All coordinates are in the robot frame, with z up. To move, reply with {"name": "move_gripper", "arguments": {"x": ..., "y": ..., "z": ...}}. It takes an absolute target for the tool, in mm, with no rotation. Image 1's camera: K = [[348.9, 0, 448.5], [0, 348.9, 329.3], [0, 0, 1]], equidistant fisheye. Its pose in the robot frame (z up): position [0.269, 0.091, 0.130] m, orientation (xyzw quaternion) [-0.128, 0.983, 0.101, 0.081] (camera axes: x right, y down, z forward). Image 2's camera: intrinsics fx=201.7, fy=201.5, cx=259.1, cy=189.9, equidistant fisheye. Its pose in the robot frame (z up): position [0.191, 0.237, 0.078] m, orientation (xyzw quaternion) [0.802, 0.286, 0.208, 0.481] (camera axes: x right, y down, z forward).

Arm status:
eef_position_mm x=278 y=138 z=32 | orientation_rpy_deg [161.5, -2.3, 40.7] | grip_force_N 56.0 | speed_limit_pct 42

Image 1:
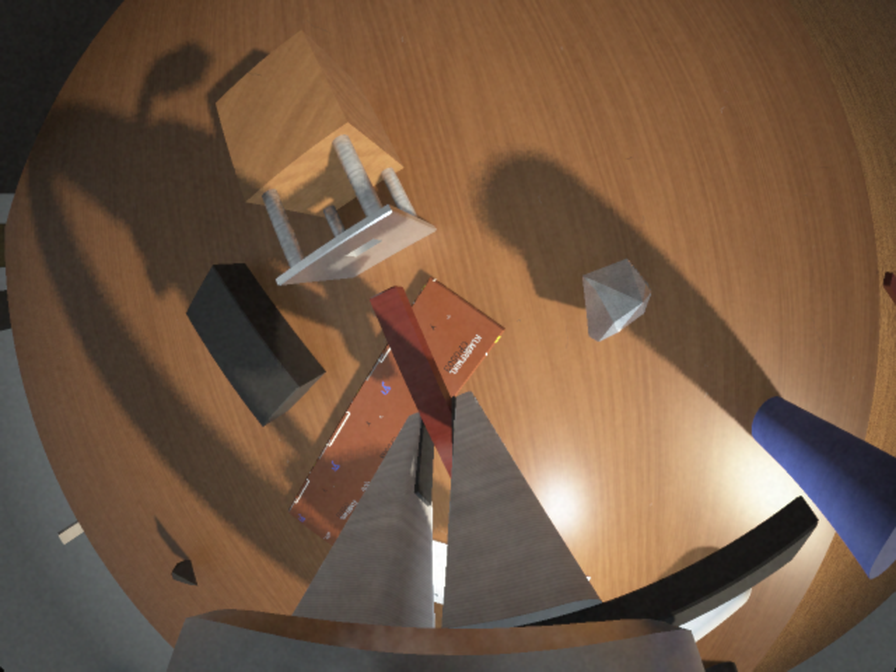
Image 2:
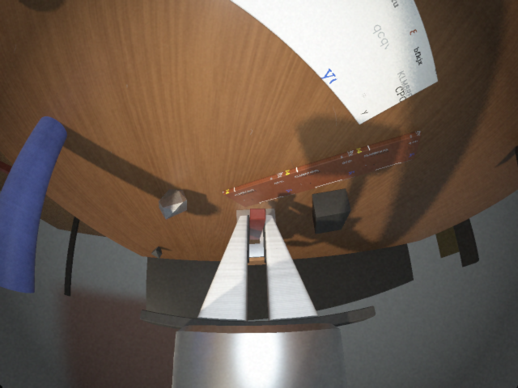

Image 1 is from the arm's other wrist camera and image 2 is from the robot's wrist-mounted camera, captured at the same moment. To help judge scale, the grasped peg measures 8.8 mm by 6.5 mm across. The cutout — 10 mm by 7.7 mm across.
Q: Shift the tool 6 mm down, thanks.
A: {"name": "move_gripper", "arguments": {"x": 278, "y": 138, "z": 26}}
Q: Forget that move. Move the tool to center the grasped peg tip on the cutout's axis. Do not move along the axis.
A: {"name": "move_gripper", "arguments": {"x": 278, "y": 138, "z": 32}}
